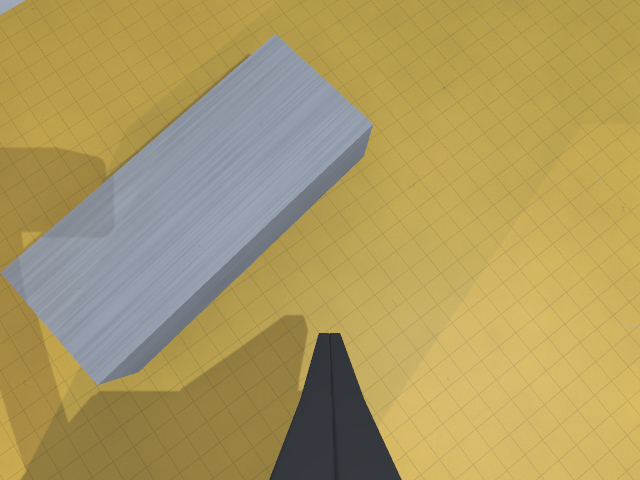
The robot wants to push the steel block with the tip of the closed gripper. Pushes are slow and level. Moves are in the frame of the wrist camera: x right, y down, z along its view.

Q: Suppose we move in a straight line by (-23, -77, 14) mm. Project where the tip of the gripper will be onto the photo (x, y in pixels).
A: (275, 151)

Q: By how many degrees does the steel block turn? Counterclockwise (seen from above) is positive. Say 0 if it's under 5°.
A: 18
